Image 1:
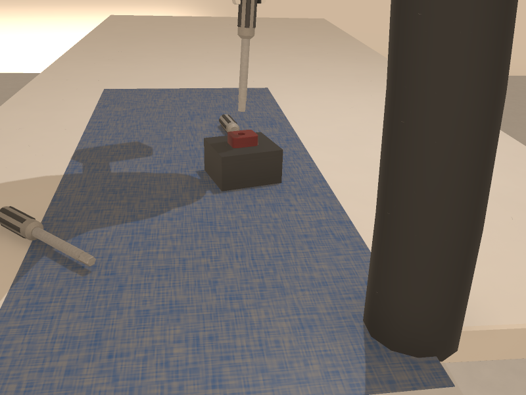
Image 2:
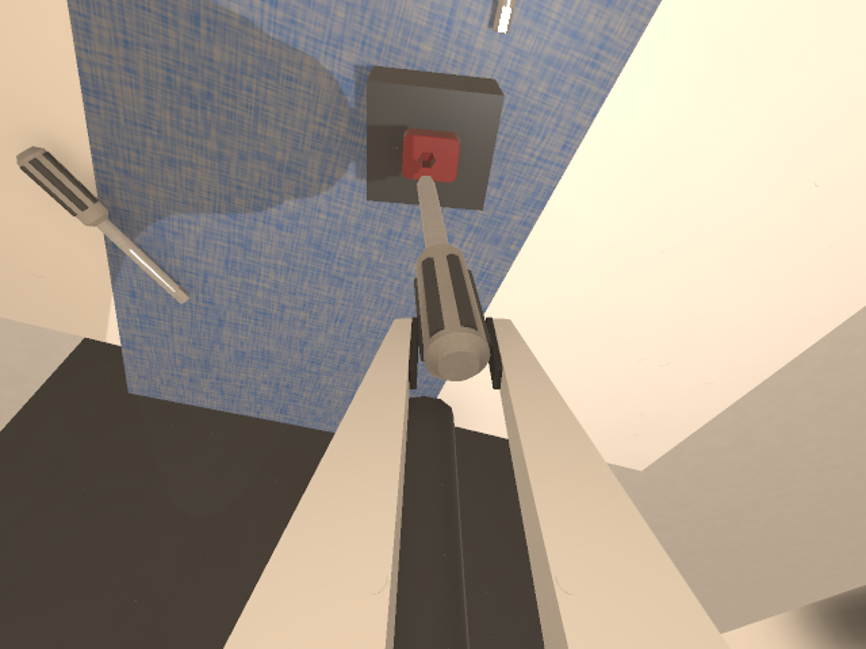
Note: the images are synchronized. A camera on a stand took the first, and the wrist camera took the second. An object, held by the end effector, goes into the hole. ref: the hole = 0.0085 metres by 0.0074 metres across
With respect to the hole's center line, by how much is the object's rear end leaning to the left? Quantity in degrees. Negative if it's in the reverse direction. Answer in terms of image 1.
-3
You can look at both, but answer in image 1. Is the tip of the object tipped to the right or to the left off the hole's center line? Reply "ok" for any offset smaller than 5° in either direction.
ok
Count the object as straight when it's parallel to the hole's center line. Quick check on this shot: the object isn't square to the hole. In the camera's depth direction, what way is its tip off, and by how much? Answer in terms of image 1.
Toward the camera, 4°
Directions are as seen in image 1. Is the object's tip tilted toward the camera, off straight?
Yes.
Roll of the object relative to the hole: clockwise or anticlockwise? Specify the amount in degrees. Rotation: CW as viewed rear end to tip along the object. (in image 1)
anticlockwise, 6°
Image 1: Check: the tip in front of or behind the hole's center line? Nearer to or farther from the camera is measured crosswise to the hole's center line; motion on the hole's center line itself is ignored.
in front
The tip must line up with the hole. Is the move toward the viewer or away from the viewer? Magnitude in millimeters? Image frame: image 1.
away, 1.7 mm
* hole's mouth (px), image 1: [241, 133]
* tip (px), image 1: [241, 111]
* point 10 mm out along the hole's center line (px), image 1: [241, 124]
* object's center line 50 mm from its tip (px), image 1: [244, 58]
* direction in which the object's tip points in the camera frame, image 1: [-0.07, 0.93, 0.37]
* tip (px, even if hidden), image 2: [425, 183]
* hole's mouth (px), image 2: [427, 160]
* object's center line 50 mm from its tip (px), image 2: [435, 235]
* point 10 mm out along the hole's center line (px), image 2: [427, 168]
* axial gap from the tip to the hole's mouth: 23.6 mm
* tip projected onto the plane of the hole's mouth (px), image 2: [425, 163]
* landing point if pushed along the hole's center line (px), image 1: [241, 134]
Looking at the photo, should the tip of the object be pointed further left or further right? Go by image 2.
It should be pointed further right.
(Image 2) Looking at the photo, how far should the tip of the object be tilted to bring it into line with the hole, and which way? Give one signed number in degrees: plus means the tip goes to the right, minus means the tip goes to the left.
4°
